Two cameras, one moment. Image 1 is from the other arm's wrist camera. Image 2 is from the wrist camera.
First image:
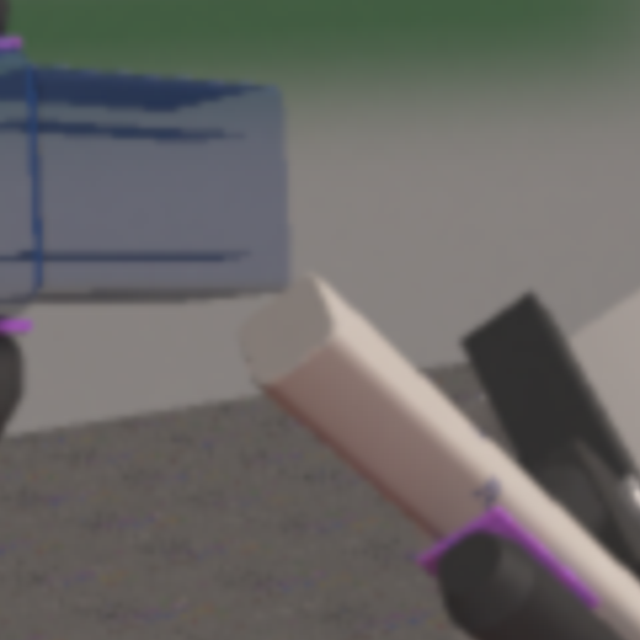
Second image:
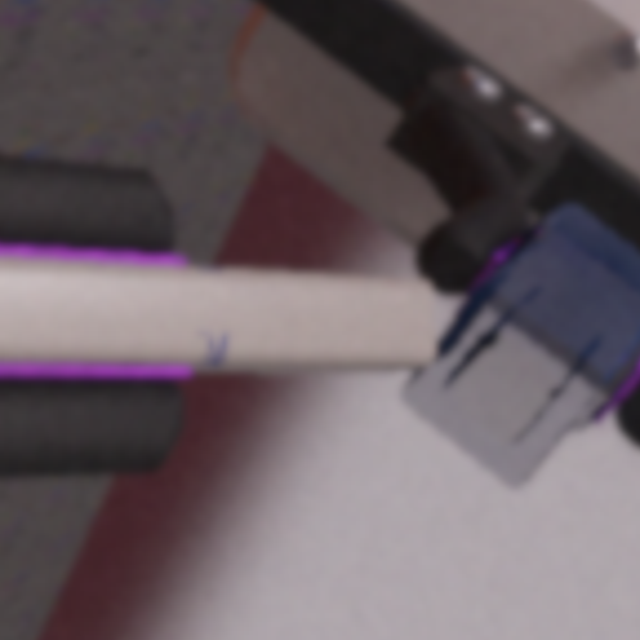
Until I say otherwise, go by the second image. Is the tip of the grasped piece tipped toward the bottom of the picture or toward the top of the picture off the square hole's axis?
down
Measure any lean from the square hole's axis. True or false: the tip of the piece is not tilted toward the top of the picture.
True
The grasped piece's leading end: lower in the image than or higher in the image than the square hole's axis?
higher
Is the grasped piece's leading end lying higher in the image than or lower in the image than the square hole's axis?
higher
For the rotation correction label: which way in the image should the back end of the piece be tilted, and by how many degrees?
Right, 31°
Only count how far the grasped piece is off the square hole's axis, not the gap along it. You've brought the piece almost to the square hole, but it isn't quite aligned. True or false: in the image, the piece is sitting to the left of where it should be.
True
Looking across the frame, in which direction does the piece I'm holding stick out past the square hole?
To the left.
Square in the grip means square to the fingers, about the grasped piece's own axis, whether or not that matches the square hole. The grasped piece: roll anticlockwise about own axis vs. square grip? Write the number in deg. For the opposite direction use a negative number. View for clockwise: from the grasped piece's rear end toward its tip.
0
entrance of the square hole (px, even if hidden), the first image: [222, 198]
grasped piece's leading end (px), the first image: [285, 329]
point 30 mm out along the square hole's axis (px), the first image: [512, 209]
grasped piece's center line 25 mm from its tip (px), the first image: [465, 493]
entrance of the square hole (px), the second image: [499, 388]
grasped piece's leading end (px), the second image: [407, 327]
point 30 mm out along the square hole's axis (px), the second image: [385, 504]
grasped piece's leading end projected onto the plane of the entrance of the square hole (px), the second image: [423, 315]
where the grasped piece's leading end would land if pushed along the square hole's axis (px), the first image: [237, 330]
